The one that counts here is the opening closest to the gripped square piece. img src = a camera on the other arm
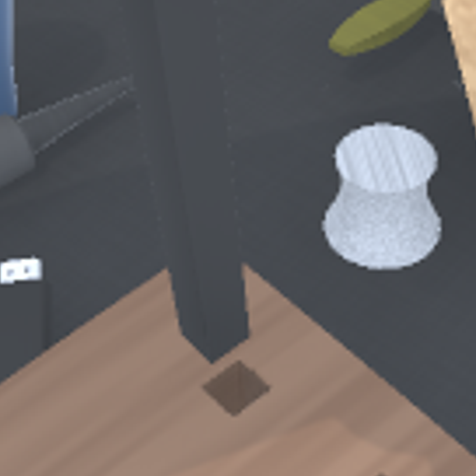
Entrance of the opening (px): [236, 386]
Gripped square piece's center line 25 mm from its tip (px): [197, 218]
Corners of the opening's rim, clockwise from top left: [200, 385], [238, 357], [271, 386], [233, 415]
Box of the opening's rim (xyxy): [200, 357, 271, 415]
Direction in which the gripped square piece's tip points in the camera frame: [-0.01, 0.46, 0.89]
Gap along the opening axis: 14 mm
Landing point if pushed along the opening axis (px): [223, 392]
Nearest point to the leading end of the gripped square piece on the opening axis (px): [229, 329]

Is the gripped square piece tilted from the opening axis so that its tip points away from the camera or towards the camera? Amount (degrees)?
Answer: 3 degrees away

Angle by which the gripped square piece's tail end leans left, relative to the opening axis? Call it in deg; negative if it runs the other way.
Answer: 1

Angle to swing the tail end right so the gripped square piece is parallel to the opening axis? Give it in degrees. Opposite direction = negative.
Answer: 1

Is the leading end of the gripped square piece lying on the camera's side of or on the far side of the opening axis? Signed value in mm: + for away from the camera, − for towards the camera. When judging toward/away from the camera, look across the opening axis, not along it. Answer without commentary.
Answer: -1

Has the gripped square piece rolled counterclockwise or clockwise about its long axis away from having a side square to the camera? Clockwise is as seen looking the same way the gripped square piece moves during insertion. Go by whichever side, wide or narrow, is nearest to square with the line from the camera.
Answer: Counterclockwise

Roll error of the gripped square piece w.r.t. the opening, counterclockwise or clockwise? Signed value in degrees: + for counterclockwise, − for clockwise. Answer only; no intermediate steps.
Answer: -1
